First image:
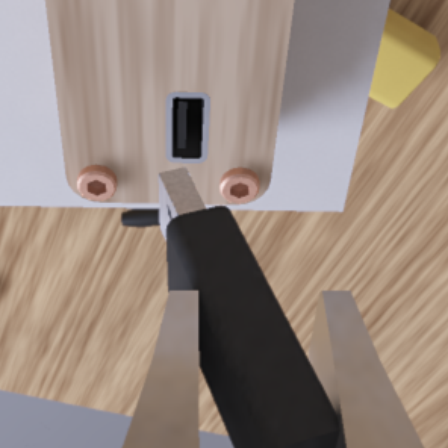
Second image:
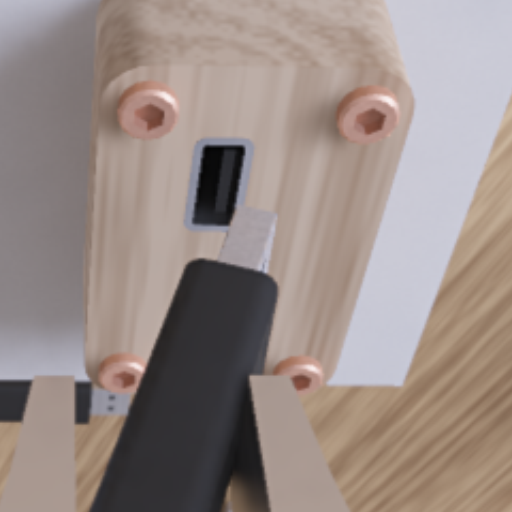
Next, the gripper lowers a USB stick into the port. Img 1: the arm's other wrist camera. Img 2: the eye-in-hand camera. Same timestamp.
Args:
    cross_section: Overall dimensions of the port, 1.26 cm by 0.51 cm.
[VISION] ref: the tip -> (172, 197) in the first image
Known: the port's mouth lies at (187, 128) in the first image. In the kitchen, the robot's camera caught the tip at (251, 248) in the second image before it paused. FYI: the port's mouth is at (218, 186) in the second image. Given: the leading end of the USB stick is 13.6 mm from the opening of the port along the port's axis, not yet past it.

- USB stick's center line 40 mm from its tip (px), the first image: (267, 401)
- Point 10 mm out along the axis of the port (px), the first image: (187, 169)
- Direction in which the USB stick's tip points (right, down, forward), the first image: [-0.32, -0.74, 0.60]
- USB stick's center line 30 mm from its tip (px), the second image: (180, 450)
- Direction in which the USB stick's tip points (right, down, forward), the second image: [0.32, -0.73, 0.60]
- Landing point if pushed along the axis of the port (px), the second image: (239, 169)
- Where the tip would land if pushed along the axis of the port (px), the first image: (173, 141)
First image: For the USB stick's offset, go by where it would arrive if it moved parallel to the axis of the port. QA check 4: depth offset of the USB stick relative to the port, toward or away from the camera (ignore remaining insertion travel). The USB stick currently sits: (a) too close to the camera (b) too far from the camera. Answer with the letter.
b
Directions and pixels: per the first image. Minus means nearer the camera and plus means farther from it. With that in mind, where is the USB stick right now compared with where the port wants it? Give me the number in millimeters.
+3 mm
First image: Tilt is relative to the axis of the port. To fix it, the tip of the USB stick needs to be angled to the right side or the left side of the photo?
It needs to be angled to the right side.
